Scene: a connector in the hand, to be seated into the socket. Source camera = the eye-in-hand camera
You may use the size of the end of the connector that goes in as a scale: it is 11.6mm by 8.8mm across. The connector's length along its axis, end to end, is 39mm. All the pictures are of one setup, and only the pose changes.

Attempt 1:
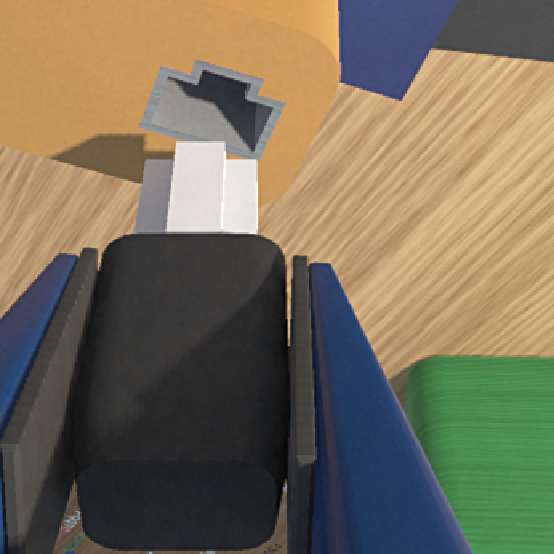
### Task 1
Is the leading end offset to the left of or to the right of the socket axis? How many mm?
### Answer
left, 0.1 mm
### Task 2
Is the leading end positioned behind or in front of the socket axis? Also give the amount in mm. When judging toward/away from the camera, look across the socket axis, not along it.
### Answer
behind, 1.9 mm
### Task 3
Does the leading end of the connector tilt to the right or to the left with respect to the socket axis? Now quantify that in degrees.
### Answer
left, 1.6°
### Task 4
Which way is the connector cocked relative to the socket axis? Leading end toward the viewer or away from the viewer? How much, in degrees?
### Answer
away, 5.7°
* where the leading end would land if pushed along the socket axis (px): [209, 128]

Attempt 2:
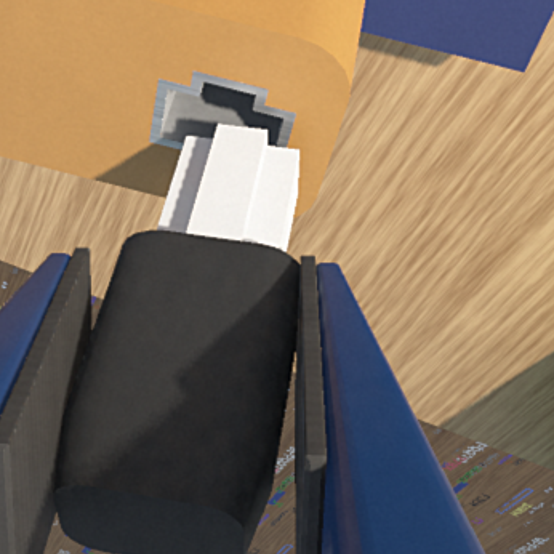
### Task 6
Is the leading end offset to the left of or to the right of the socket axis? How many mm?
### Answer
right, 3.3 mm
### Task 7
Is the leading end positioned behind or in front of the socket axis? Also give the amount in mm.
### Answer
behind, 2.1 mm
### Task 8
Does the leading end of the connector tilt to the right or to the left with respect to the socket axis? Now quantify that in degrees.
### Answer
0.0°
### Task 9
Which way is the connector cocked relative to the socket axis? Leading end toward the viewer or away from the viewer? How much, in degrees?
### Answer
0.0°
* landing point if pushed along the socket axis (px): [247, 149]

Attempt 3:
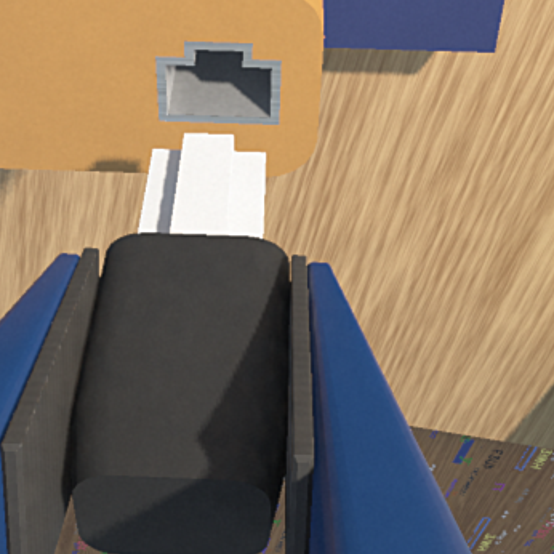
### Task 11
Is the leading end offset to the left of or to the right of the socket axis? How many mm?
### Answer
0.0 mm
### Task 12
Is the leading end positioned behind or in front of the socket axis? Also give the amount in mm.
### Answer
0.0 mm
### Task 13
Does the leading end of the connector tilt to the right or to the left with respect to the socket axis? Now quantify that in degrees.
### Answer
0.0°
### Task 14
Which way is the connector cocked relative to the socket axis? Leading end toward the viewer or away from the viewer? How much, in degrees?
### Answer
0.0°
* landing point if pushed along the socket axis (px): [218, 91]
